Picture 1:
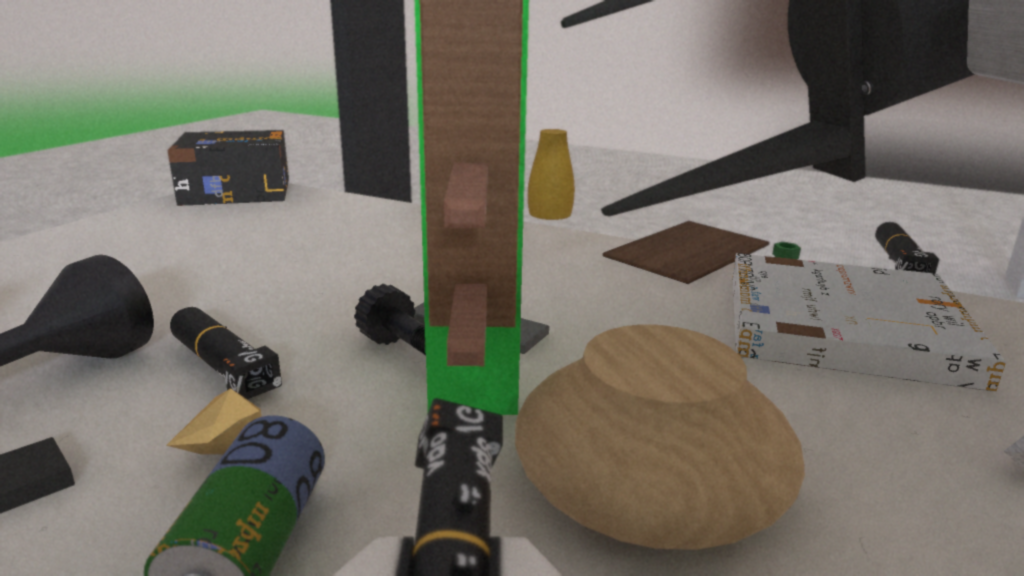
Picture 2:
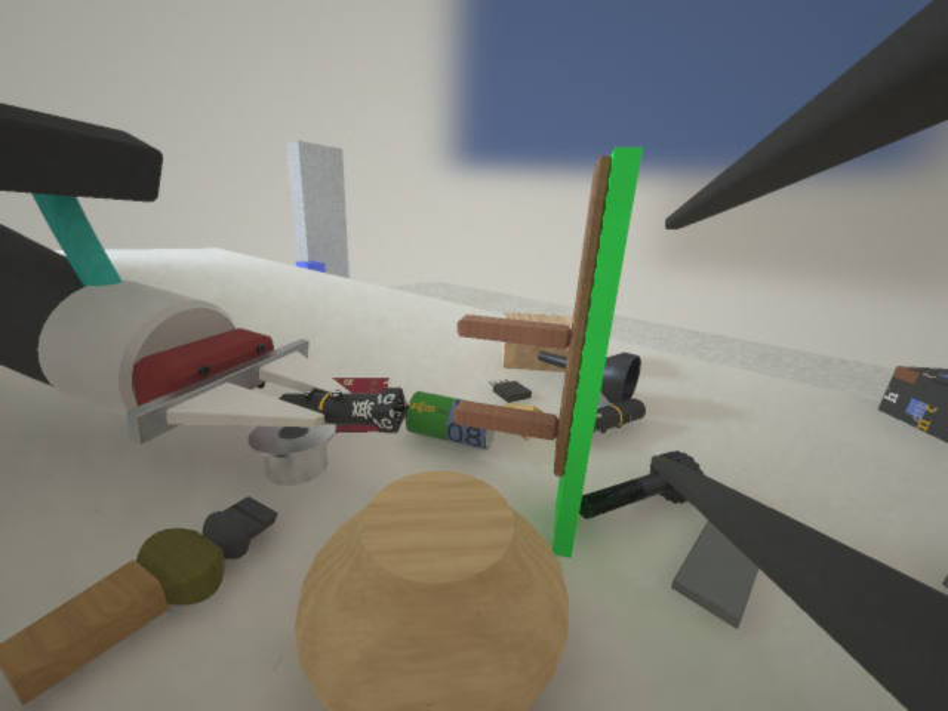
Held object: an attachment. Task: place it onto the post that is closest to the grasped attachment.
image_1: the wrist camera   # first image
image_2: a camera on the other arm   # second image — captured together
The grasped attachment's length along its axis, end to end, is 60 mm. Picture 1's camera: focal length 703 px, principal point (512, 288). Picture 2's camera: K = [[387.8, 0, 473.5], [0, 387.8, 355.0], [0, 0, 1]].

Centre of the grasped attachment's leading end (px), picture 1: (460, 426)
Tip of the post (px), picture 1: (465, 357)
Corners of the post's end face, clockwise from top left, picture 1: (453, 352), (477, 352), (477, 363), (453, 363)
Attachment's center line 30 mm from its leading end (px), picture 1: (452, 534)
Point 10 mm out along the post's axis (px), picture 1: (463, 377)
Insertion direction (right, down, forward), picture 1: [-0.02, -0.39, 0.92]
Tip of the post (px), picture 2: (455, 411)
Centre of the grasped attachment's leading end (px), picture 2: (399, 409)
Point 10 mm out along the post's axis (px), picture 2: (433, 407)
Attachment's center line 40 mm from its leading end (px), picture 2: (322, 408)
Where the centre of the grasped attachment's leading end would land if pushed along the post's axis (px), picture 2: (455, 419)
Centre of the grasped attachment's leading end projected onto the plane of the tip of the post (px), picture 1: (465, 370)
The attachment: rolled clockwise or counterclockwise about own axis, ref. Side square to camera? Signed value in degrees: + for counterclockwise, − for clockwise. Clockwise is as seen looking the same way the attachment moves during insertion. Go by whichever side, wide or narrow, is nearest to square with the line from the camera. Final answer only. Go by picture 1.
-14
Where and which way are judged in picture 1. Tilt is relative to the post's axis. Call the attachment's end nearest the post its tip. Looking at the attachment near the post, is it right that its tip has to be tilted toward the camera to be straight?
No
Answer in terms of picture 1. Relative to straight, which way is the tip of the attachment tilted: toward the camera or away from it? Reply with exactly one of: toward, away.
toward
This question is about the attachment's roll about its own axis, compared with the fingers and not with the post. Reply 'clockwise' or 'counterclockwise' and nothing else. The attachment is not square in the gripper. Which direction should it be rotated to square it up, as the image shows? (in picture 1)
counterclockwise
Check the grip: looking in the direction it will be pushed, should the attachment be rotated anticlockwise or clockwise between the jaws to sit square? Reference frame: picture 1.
It should be rotated anticlockwise between the jaws.
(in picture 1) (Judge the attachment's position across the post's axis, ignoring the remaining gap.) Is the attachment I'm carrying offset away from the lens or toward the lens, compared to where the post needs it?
It's offset away from the lens.
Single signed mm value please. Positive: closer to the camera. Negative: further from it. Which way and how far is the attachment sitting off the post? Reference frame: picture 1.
-3.8
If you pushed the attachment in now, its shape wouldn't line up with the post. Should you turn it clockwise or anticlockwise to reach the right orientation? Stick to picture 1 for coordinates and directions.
Turn it anticlockwise.
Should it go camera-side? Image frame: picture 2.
Yes.
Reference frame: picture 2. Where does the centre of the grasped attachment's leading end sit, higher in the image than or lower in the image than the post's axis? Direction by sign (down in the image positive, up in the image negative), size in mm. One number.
+3.3
